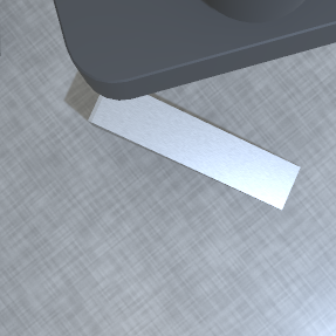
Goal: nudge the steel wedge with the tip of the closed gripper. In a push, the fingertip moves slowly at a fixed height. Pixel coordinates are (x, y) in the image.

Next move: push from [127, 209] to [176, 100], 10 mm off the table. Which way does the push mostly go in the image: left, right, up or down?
up

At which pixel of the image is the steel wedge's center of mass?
[172, 134]

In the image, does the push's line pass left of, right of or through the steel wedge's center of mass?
Left of it

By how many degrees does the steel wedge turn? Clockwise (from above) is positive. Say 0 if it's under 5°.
23
